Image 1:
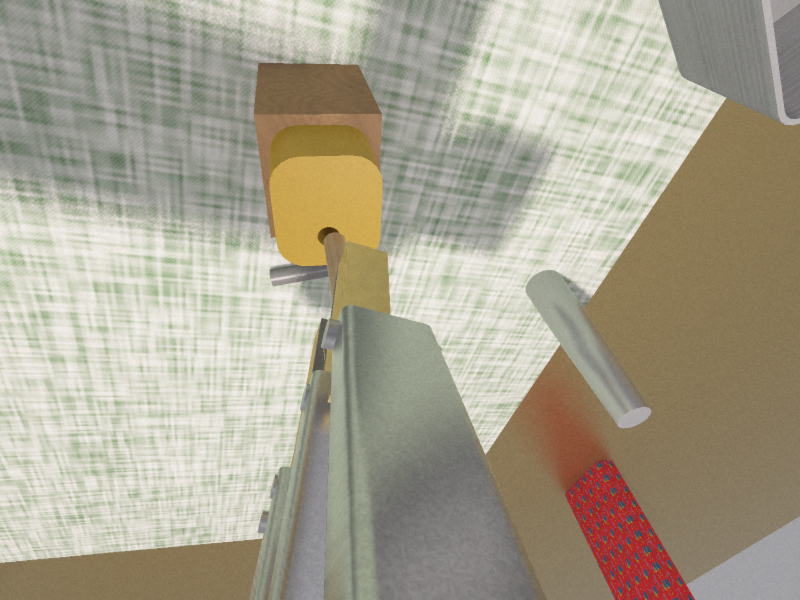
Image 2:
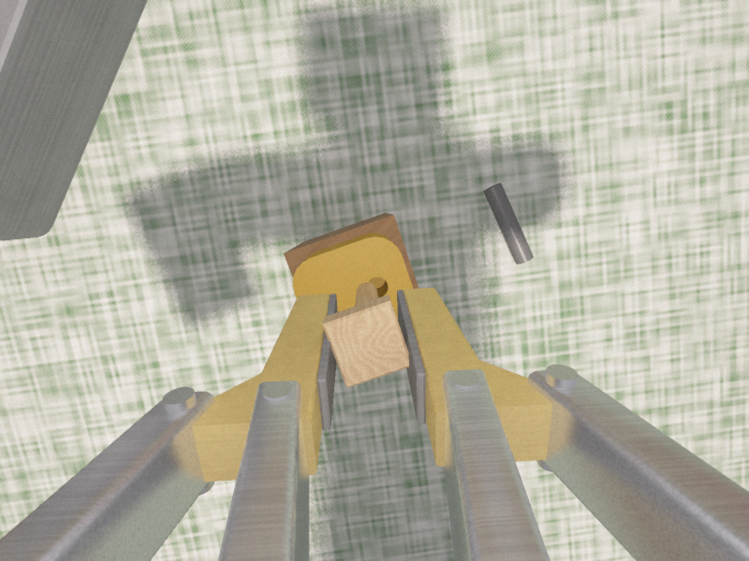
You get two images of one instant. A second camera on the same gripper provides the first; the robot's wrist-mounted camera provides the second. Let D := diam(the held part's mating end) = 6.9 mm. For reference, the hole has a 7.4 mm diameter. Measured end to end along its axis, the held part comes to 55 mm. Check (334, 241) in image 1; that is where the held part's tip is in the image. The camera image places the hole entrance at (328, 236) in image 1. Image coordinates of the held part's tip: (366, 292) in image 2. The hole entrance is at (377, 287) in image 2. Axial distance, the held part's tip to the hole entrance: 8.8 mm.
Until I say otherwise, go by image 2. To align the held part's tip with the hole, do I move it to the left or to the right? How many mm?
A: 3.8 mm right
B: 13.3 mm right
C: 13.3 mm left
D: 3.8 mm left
A

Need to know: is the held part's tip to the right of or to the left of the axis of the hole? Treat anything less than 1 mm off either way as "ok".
Left
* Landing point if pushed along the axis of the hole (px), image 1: (332, 226)
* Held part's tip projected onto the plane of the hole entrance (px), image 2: (366, 287)

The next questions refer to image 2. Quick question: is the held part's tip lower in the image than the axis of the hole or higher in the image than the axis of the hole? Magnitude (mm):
0.0 mm
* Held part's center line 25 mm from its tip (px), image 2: (367, 310)
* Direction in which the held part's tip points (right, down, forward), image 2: [-0.02, -0.17, 0.99]
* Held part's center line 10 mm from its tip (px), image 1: (338, 260)
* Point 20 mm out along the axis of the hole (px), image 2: (380, 299)

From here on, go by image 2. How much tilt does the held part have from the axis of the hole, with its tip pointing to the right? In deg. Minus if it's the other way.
0
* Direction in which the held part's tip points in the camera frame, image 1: [-0.20, -0.64, 0.74]
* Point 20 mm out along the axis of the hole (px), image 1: (334, 273)
